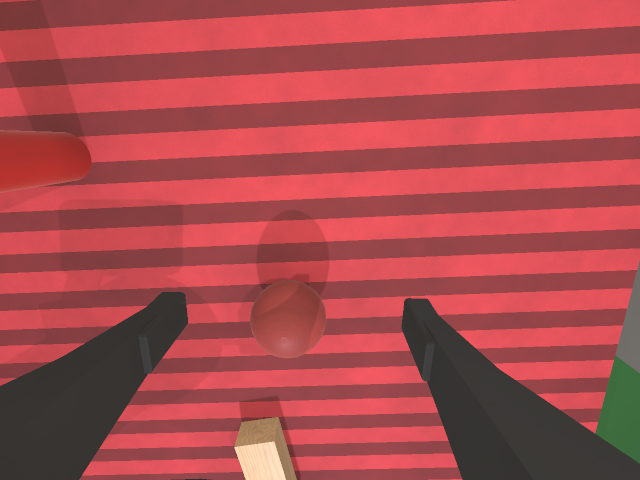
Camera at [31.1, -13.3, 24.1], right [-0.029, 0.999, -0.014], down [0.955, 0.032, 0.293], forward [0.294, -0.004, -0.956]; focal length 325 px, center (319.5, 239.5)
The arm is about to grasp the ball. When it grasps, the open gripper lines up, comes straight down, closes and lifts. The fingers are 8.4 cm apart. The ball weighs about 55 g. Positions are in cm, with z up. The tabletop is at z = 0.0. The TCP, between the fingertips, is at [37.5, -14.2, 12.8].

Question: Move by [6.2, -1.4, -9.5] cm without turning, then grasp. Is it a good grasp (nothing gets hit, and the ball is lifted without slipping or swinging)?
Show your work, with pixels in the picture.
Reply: Open fingertips: [229, 319] and [344, 322]
Their height above the table: 3.3 cm
Way in: clear.
The fingers overlap it by 2.3 cm from their tips.
Width at the pads: 5.4 cm
Once gripped, the pads press on it about 10° from head-on.
Weight: about 55 g
Center of mass: [288, 317], 0.1 cm horizontally from the middle of where it's gripped
The pads can hold that.
Answer: Yes.

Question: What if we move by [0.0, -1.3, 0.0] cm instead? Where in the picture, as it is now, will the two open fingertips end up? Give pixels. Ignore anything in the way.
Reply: [154, 307] and [369, 313]

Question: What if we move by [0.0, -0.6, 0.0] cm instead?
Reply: [171, 307] and [386, 313]

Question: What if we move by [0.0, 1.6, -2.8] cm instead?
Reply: [245, 279] and [423, 284]

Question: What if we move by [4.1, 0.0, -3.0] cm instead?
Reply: [217, 350] and [380, 354]
